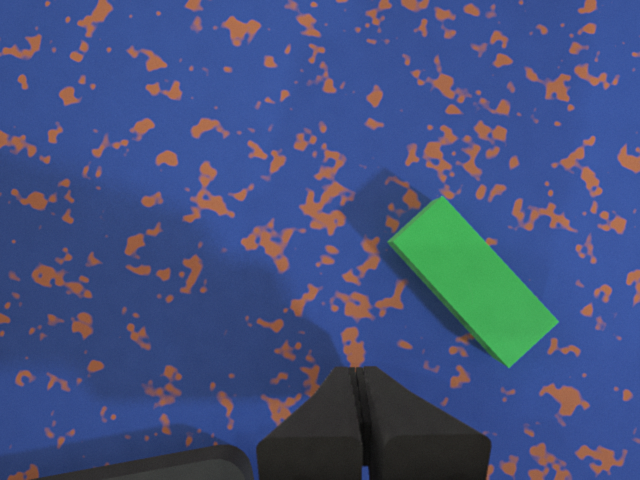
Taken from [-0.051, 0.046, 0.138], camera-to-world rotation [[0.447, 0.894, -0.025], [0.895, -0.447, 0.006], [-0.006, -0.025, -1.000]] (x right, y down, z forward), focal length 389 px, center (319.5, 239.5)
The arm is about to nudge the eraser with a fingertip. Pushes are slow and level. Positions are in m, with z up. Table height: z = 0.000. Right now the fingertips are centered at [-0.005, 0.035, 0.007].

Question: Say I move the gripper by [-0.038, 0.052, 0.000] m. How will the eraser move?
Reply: It slides, and turns clockwise by about 45° (seen from above).

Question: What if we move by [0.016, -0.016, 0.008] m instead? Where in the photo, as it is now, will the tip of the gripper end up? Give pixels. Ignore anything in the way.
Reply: [334, 463]

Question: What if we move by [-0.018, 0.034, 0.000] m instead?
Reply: [421, 292]
